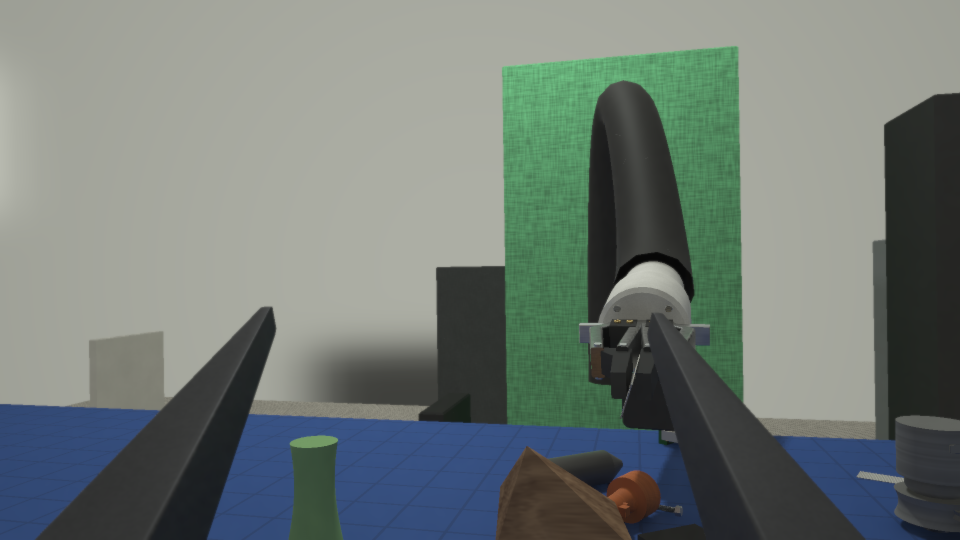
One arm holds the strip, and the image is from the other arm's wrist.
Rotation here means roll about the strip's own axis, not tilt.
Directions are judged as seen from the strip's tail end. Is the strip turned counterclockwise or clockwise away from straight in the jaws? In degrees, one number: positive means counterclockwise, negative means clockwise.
18

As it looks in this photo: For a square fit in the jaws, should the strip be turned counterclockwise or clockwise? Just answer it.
Counterclockwise
